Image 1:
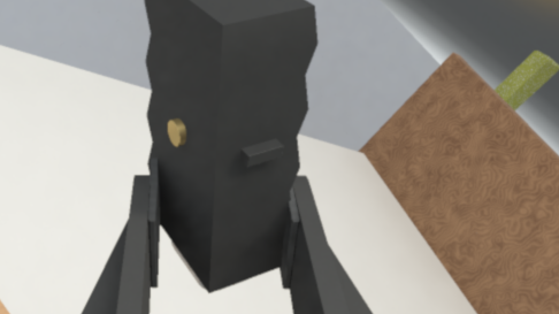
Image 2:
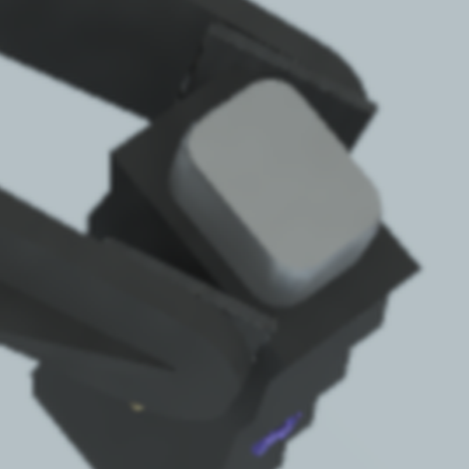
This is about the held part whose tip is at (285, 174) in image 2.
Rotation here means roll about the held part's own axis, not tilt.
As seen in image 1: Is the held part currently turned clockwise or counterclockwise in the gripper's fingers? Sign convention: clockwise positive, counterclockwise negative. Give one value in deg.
-26.7

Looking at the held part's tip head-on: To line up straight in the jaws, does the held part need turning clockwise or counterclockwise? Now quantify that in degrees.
26.7° counterclockwise

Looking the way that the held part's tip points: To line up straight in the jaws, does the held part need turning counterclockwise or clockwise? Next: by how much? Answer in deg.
26.7° clockwise
